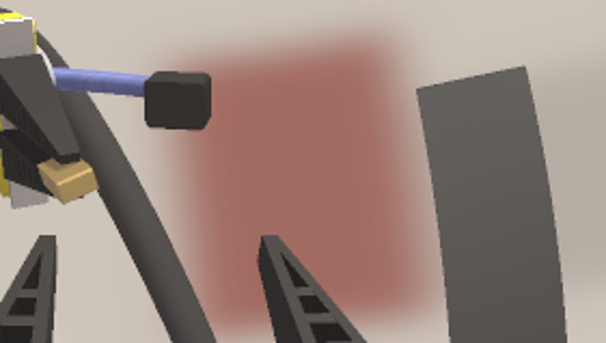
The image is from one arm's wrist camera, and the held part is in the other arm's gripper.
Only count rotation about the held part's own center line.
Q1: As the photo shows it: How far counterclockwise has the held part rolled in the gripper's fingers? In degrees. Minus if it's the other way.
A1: +14
